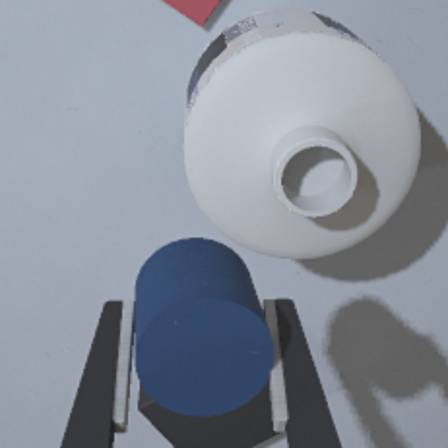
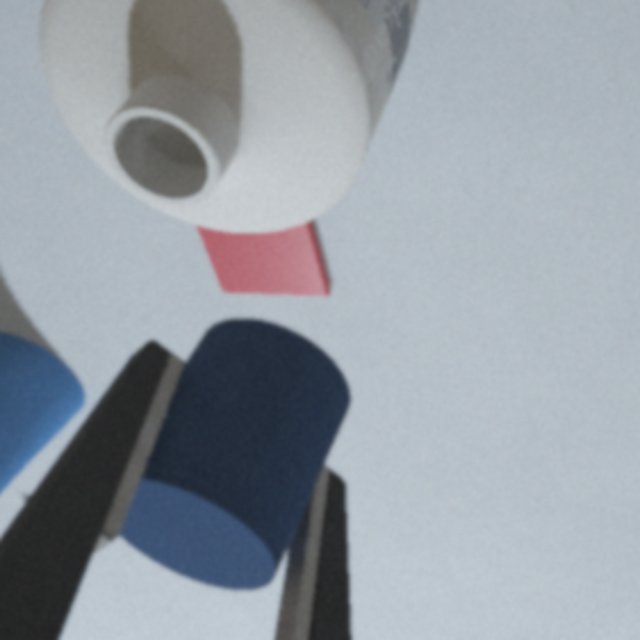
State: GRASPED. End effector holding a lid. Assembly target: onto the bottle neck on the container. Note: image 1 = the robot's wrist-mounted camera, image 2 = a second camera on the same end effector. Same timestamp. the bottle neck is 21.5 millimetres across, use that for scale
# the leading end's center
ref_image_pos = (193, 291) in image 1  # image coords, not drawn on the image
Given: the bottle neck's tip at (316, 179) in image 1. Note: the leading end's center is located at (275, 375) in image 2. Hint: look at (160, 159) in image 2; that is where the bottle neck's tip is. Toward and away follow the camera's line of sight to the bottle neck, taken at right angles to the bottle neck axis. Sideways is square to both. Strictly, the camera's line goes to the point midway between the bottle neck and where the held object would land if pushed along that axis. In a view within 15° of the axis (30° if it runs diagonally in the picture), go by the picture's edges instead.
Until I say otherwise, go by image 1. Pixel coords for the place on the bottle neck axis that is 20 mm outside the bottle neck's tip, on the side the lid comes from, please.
(329, 212)
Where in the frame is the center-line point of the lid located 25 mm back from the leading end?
(203, 350)
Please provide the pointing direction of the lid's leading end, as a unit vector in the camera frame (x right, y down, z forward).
[-0.08, -0.27, 0.96]
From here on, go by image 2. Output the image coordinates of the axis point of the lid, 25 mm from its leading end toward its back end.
(198, 515)
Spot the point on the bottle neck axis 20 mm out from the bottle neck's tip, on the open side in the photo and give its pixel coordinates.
(109, 230)
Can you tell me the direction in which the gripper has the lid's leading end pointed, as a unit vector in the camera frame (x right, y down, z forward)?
[0.29, -0.65, 0.70]
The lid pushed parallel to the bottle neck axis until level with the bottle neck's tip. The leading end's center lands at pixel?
(330, 239)
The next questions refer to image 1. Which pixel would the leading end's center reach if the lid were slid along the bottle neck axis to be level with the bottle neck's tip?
(193, 226)
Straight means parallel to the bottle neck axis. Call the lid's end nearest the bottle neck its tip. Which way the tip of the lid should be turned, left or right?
It should be turned to the right.
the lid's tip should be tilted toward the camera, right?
yes
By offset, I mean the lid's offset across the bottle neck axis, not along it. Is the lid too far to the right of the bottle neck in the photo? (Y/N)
N
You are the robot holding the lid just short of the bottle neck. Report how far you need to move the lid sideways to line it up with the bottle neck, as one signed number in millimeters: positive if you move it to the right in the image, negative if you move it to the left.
+32.4 mm
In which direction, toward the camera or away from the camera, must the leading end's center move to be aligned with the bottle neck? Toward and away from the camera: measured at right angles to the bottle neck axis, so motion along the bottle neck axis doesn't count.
Toward
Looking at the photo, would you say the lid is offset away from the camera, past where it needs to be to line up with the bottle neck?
Yes
